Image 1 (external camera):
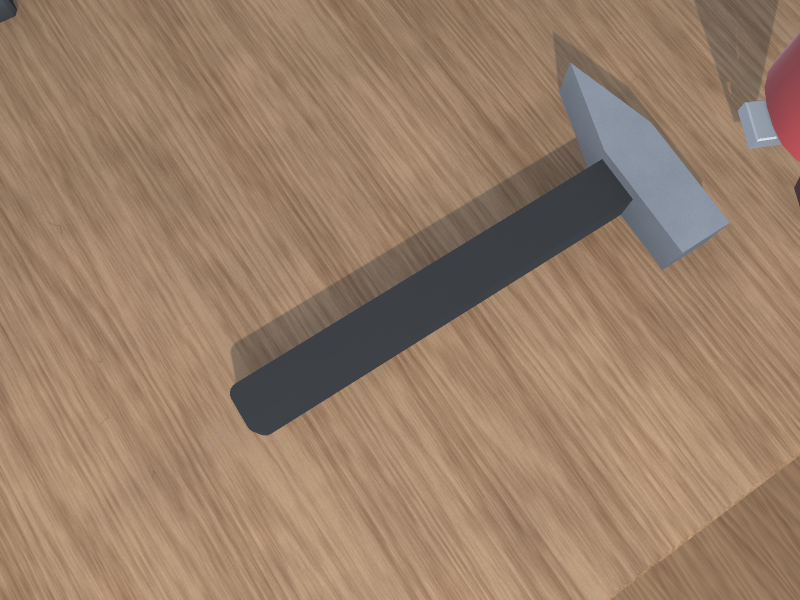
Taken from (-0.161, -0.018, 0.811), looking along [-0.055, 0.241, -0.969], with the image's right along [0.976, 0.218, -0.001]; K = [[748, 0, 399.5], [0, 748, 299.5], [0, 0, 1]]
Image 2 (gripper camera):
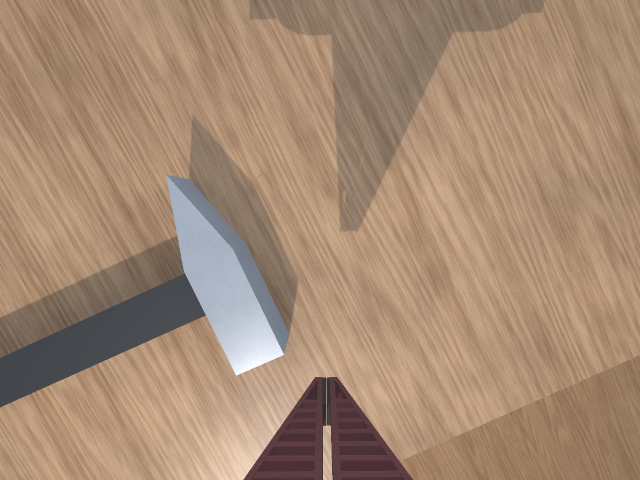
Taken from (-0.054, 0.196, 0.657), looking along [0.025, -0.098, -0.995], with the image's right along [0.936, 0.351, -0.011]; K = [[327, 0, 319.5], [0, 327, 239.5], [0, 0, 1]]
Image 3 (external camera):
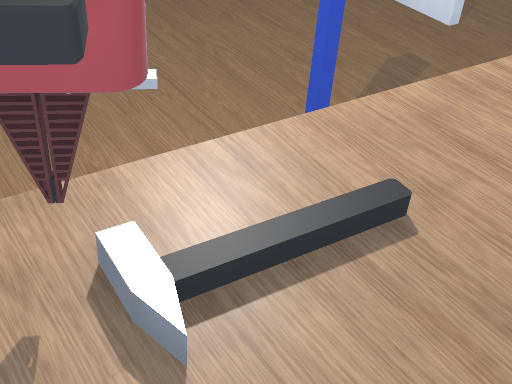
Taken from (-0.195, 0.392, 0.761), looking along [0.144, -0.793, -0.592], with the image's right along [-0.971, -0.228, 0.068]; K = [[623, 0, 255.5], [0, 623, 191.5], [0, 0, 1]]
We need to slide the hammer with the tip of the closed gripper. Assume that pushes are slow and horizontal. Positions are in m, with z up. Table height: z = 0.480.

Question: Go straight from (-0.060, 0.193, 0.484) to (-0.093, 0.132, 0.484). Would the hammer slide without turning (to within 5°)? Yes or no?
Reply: Yes
